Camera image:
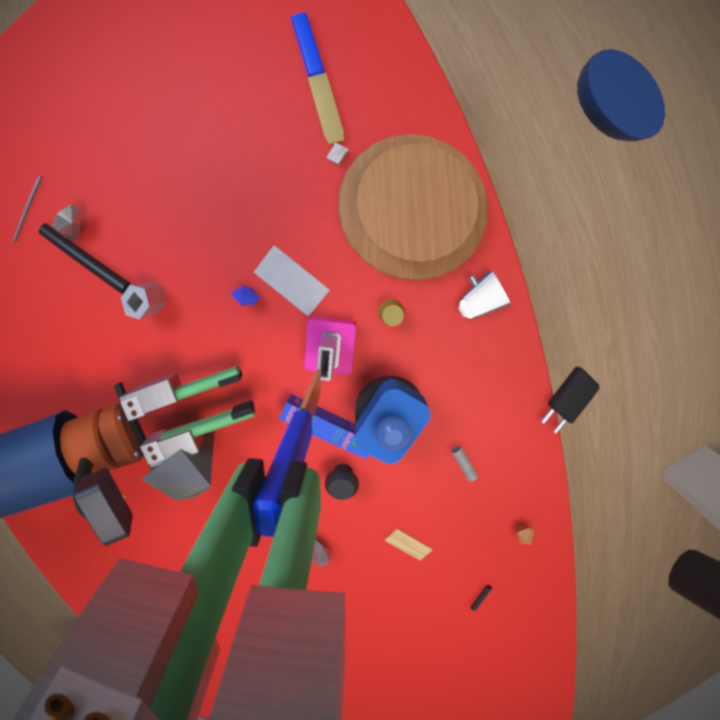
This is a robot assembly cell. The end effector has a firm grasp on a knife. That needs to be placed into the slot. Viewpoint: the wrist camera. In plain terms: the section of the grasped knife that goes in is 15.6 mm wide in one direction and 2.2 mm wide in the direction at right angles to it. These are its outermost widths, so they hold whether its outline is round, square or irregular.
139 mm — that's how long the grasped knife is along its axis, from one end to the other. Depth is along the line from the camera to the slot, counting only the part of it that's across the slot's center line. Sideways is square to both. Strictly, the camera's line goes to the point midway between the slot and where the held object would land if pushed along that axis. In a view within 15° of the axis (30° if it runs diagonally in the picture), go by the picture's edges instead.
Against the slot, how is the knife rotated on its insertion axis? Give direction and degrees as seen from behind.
Anticlockwise 5°

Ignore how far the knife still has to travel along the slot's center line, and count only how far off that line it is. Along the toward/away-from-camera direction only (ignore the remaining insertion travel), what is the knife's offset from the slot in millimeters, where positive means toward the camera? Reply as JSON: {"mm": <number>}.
{"mm": -2}
